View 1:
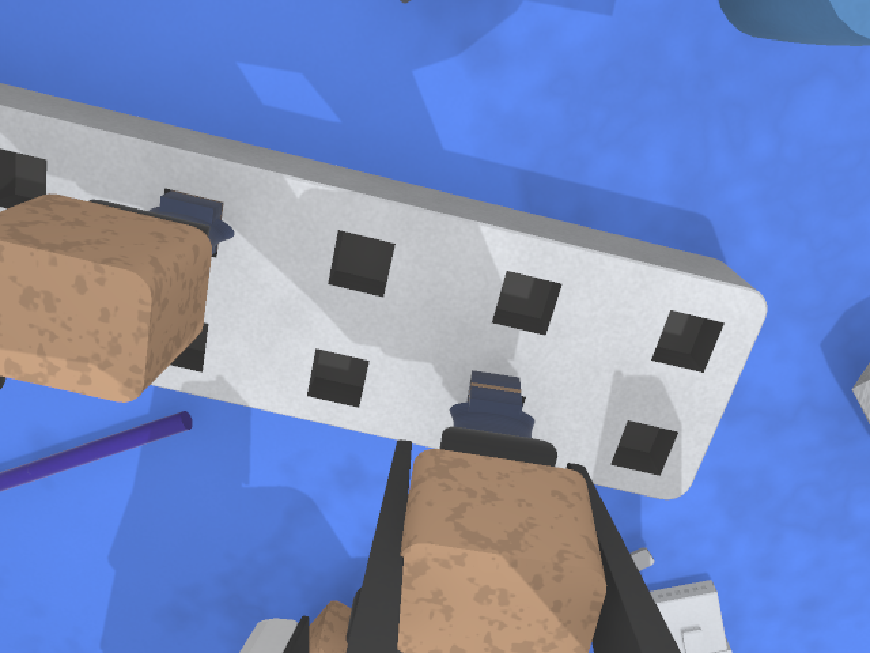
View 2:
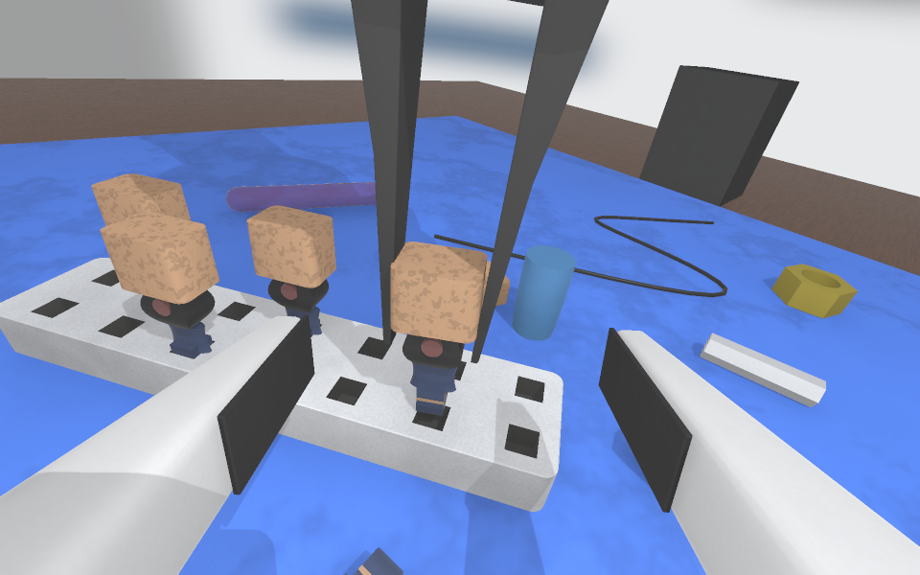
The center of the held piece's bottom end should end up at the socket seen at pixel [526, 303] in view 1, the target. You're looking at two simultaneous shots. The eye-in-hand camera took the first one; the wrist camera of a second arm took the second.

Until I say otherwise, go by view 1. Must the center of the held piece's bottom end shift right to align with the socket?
Yes
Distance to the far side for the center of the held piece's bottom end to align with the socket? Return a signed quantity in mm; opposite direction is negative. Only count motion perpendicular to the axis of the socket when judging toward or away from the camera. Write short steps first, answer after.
View 1: tip at [491, 394], socket at [526, 303]
View 2: tip at [431, 403], socket at [450, 367]
Let g be the gap along the axis, d the offset away from view 1's camera, and s the offset to the right in view 1
s ≈ -8.4 mm
In view 1 it looks 14.4 mm out along the axis: 0.35 g + 0.93 d + 0.09 s = 14.4
In view 2 it looks -12.1 mm out along the axis: 0.72 g - 0.68 d + 0.16 s = -12.1
Solving: g = 0.3 mm, d = 16.2 mm
Final answer: -16.2
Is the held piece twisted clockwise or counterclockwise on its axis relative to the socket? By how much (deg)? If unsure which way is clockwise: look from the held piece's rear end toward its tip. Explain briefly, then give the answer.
Across its tip, its midline runs from [469, 390] to [514, 397]
Matched to the socket, that would run from [470, 388] to [513, 399]
So it's rolled about 6° counterclockwise
Final answer: Counterclockwise, 6°
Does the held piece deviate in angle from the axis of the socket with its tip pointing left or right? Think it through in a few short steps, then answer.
Tip at [491, 394]
50 mm back along its center line: [494, 589]
If it were straight, that would be at [508, 589]
The difference has a component of 14.2 px left
At about 8.59 px/mm, that's 14.2 / 8.59 = 1.7 mm
Its rear end leans asin(1.7 / 50) = 2° that way, so its tip points right
Final answer: Right
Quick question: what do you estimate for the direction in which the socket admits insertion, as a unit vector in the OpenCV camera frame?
[0.03, -0.37, 0.93]
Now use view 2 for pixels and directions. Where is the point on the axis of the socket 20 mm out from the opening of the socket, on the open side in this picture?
[456, 324]
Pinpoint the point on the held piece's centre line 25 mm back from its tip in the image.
[435, 345]
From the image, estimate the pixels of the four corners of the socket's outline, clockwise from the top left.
[441, 355], [466, 362], [460, 380], [433, 373]
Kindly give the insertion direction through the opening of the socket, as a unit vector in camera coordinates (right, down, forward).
[-0.11, 0.83, 0.55]
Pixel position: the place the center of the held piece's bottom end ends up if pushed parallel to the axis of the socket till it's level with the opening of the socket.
[431, 404]
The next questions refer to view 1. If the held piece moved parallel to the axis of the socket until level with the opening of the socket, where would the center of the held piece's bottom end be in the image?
[491, 393]
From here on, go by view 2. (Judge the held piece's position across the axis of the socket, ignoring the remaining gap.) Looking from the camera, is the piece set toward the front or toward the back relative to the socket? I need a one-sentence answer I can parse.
It is set toward the front.
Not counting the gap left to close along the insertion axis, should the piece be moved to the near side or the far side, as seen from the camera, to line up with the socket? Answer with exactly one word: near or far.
far
